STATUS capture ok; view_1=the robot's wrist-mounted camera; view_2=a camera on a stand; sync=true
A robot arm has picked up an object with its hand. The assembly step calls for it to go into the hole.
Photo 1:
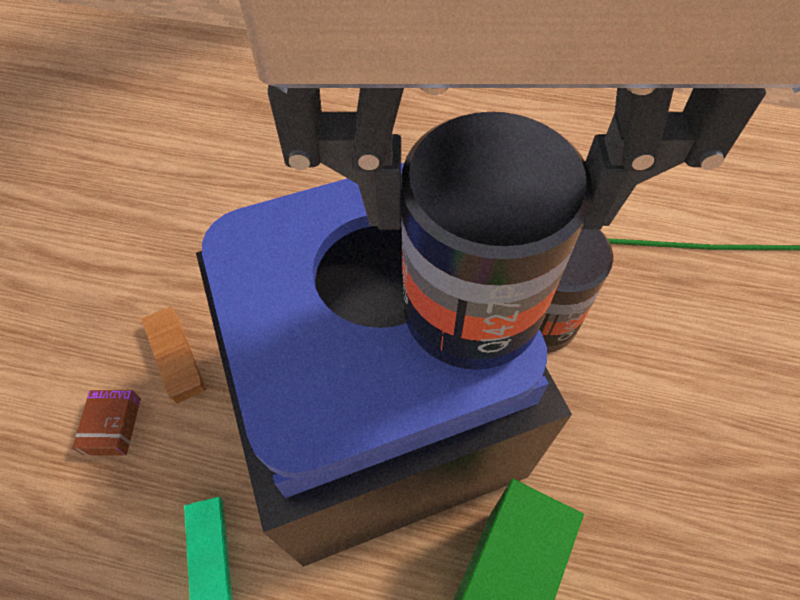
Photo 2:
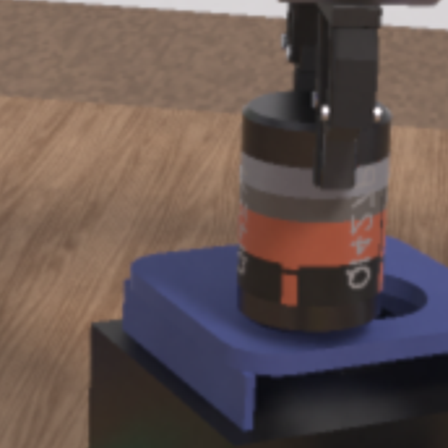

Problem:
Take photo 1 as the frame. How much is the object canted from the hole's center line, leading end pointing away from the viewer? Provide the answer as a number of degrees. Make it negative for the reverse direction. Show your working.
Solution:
If it were straight, the object would be seen about 31° from end-on
It's seen about 30° from end-on
Its tail end leans 31 - 30 = 1° toward the viewer, so its leading end points away from the viewer
=> 1
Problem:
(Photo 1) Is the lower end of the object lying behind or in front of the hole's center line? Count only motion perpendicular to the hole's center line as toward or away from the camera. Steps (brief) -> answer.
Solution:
Photo 1: leading end at [471, 308], hole at [381, 267]
Photo 2: leading end at [308, 311], hole at [354, 293]
Let g be the gap along the axis, d the offset away from photo 1's camera, and s the offset to the right in photo 1
s ≈ 31.9 mm
In photo 1 it looks -15.4 mm out along the axis: 0.57 g + 0.82 d - 0.11 s = -15.4
In photo 2 it looks -6.7 mm out along the axis: 0.94 g + 0.04 d - 0.33 s = -6.7
Solving: g = 4.8 mm, d = -17.9 mm
=> In front
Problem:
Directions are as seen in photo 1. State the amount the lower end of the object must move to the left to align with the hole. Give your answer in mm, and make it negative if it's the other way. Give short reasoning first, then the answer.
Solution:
Leading end at [471, 308], hole at [381, 267]
Gap along the axis ≈ 4.7 mm
Pushed straight in, it lands at [470, 315]
Its miss has a component of 91.7 px to the right
Scale that way ≈ 2.87 px/mm
Offset = 91.7 / 2.87 = 32.0 mm
=> 32.0
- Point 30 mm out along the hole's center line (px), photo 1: [378, 213]
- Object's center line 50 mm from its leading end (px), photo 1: [489, 215]
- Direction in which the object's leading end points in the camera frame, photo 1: [0.01, 0.49, 0.87]
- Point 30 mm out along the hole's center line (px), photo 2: [360, 206]
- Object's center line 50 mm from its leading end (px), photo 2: [315, 156]
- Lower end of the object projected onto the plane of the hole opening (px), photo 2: [307, 326]
